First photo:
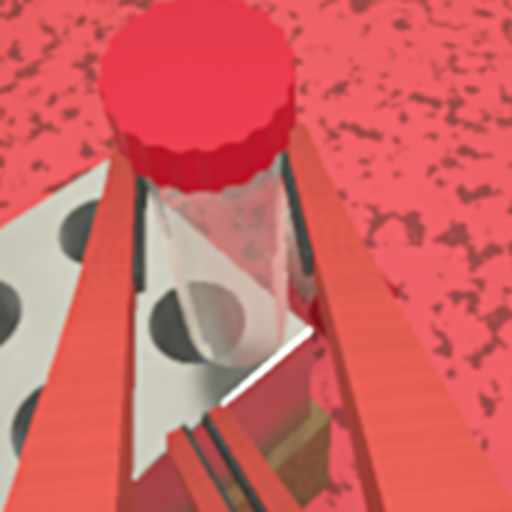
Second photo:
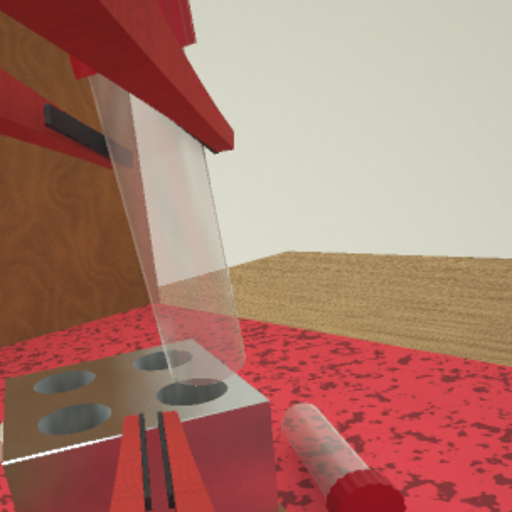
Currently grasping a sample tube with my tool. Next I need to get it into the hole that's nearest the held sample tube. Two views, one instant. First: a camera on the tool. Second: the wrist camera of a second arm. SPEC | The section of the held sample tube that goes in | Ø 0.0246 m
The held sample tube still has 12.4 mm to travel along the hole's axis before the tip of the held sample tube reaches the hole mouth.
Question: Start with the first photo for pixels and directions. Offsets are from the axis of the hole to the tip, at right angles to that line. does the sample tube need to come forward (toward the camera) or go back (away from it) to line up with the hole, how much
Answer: back, 9 mm

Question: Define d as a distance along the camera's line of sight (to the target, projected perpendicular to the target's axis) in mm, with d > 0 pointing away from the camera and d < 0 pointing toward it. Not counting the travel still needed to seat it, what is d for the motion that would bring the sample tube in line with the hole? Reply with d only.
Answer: 9

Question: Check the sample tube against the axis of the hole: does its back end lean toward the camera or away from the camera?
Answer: toward

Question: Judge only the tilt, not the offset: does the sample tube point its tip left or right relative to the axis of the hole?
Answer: right

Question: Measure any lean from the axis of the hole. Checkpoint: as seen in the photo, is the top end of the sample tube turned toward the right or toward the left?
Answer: left
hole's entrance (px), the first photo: [196, 321]
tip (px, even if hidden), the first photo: [238, 319]
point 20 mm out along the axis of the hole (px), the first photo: [189, 275]
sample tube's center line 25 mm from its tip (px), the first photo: [230, 275]
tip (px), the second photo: [208, 366]
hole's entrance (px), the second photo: [191, 391]
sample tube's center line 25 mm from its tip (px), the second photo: [191, 295]
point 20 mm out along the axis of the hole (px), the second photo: [184, 336]
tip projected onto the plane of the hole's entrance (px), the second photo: [212, 402]
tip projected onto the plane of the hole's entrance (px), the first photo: [240, 347]

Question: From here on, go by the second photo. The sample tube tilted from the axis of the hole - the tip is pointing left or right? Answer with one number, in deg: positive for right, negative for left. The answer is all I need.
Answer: 6

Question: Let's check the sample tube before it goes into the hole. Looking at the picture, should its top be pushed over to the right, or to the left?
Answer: Right
